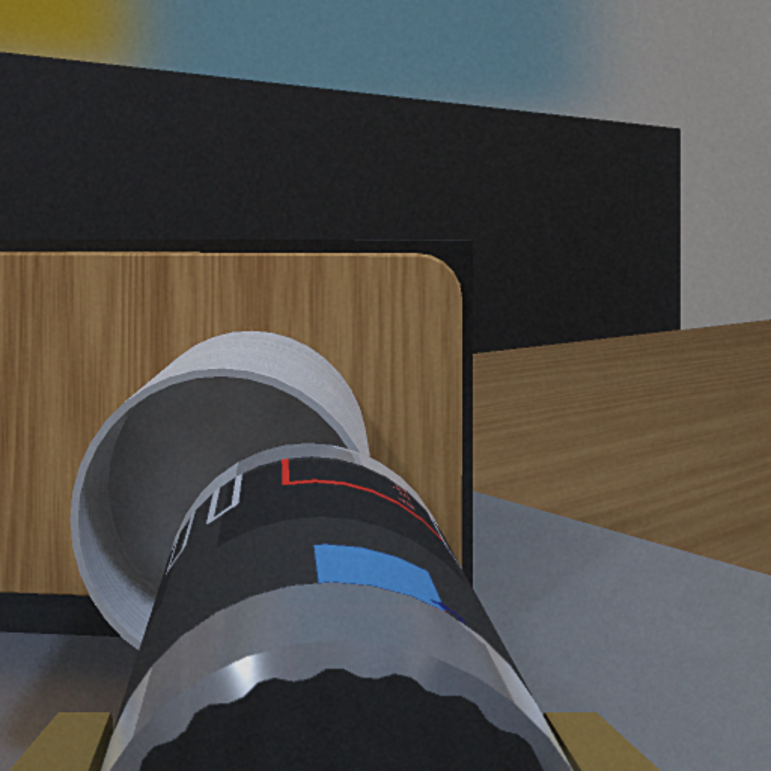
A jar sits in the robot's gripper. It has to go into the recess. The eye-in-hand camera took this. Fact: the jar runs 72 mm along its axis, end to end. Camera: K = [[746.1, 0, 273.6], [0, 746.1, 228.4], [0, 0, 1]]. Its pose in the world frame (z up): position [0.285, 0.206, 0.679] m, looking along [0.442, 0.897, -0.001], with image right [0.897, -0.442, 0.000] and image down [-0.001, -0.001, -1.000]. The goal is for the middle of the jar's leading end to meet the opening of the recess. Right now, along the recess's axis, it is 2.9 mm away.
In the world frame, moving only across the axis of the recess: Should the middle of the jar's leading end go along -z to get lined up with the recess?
No
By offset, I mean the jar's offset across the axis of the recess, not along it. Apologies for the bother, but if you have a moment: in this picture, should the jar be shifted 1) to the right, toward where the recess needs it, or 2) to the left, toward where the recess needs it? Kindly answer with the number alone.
2
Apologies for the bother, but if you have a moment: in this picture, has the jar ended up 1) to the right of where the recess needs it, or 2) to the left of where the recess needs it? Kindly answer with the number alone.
1
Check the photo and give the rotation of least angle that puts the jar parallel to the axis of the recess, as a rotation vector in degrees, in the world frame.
[0, 0, -4]
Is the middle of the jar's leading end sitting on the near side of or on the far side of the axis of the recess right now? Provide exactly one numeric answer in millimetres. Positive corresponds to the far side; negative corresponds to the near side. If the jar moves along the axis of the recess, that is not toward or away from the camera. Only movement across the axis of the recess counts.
4
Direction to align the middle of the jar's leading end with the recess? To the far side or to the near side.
Near side
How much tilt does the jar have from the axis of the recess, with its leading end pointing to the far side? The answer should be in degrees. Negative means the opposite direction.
1
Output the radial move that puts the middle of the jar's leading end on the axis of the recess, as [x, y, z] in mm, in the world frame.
[-12.2, 7.3, 7.1]
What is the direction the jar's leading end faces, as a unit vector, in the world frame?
[0.44, 0.90, 0.00]
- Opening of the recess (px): [222, 524]
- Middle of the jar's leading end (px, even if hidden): [308, 578]
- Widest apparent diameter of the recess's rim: 299 px
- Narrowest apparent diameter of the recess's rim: 287 px
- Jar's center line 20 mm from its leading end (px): [315, 649]
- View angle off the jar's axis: 25°
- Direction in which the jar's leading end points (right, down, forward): [0.00, 0.00, 1.00]
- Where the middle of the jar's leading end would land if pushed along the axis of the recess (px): [308, 570]
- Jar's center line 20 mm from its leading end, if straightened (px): [303, 649]
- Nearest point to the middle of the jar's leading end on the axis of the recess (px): [219, 531]
